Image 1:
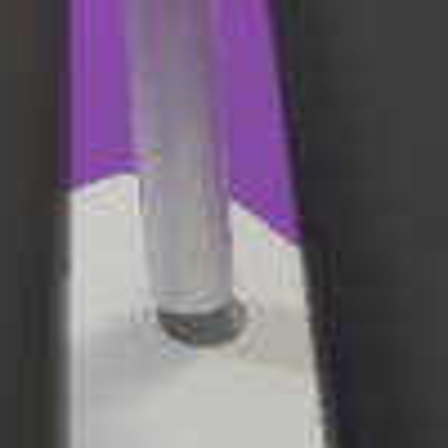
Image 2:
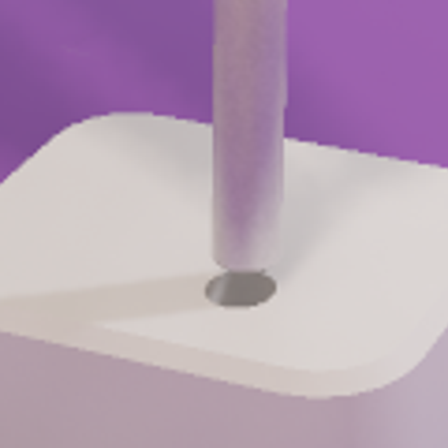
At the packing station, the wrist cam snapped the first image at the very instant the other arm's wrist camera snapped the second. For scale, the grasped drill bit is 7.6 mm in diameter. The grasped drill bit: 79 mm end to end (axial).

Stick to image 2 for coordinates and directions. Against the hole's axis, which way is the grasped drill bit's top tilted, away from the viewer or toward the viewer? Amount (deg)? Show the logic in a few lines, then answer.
If it were straight, the grasped drill bit would be seen about 60° from end-on
It's seen about 62° from end-on
Its top leans 62 - 60 = 2° away from the viewer, so its lower end points toward the viewer
Answer: Away, 2 degrees
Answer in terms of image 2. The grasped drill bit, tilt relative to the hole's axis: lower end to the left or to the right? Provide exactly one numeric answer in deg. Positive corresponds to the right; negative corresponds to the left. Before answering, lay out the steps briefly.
Lower end at (246, 260)
20 mm back along its center line: (249, 88)
If it were straight, that would be at (238, 90)
The difference has a component of 10.6 px to the right
At about 9.54 px/mm, that's 10.6 / 9.54 = 1.1 mm
Its top leans asin(1.1 / 20) = 3° that way, so its lower end points to the left
Answer: -3
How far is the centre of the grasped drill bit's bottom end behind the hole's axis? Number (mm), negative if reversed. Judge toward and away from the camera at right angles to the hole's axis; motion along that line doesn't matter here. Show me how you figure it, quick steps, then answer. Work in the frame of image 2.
Image 2: lower end at (246, 260), hole at (240, 289)
Image 1: lower end at (190, 291), hole at (202, 316)
Let g be the gap along the axis, d the offset away from image 2's camera, and s the offset to the right in image 2
s ≈ 0.8 mm
In image 2 it looks 2.9 mm out along the axis: 0.86 g + 0.5 d = 2.9
In image 1 it looks 2.0 mm out along the axis: 0.76 g - 0.6 d + 0.24 s = 2.0
Solving: g = 3.0 mm, d = 0.7 mm
Answer: 0.7
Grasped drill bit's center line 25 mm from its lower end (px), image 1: (173, 43)
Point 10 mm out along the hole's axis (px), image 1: (203, 220)
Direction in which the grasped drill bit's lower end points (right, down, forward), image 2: [-0.03, 0.97, 0.26]
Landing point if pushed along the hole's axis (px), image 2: (247, 284)
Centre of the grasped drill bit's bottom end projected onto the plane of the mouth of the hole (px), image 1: (190, 319)
